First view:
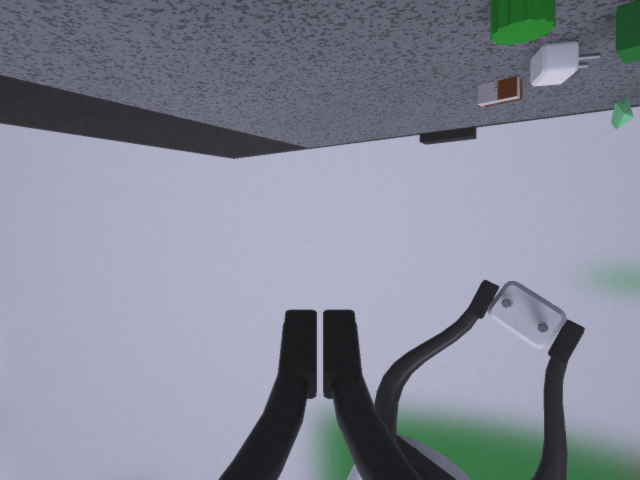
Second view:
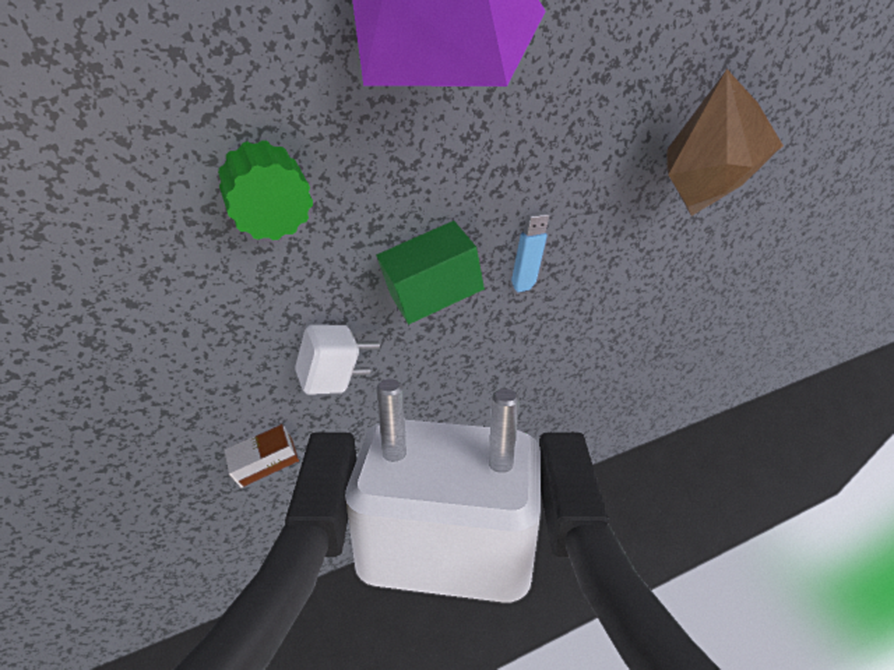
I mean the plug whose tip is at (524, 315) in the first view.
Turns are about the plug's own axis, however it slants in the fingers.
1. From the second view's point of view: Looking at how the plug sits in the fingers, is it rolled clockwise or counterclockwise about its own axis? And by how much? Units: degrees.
clockwise, 7.8°
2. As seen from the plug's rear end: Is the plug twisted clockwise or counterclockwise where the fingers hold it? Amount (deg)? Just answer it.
counterclockwise, 7.8°
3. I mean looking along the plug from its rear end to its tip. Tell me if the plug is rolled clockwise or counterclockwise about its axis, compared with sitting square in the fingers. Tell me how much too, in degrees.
counterclockwise, 7.8°
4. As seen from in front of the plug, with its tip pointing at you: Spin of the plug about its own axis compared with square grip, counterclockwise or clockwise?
clockwise
